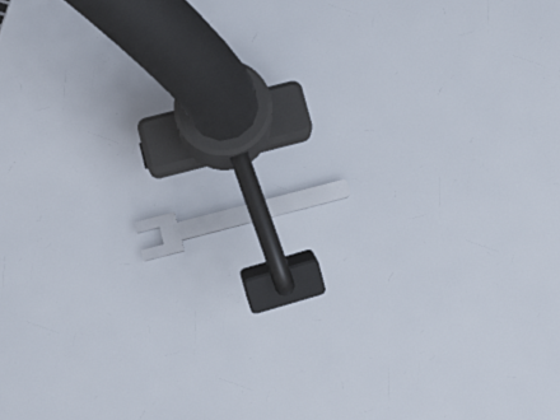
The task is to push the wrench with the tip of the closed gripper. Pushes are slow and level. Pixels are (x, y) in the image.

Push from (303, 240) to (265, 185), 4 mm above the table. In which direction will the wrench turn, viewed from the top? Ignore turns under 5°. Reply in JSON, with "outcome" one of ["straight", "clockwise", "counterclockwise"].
{"outcome": "counterclockwise"}
